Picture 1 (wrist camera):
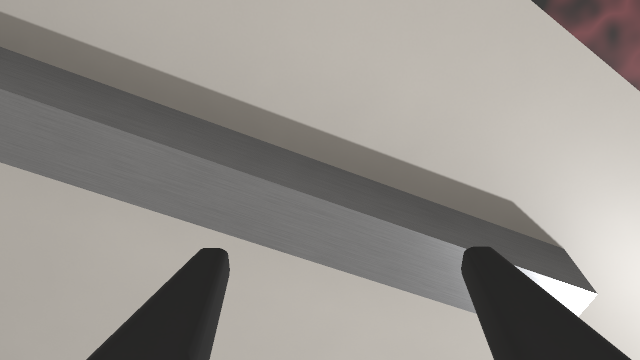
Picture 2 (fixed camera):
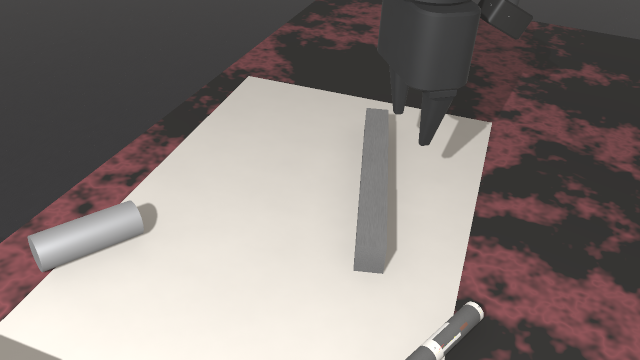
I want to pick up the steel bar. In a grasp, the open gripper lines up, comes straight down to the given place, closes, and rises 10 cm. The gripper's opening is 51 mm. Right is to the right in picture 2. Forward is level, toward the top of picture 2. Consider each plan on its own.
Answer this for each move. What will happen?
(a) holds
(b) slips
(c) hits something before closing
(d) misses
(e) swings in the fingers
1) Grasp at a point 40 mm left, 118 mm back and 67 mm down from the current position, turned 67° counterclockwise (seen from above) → d
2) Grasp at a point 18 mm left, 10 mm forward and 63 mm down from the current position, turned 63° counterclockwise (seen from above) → a
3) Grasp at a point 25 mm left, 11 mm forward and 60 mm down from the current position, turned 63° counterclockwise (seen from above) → a
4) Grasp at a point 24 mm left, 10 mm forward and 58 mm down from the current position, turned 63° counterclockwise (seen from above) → a
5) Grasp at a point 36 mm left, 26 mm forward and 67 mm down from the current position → c
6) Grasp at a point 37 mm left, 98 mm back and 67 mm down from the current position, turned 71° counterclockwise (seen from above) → e
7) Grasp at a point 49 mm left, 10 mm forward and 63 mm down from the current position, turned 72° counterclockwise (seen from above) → c
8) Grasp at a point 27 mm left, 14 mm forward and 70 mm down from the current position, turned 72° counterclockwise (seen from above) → a
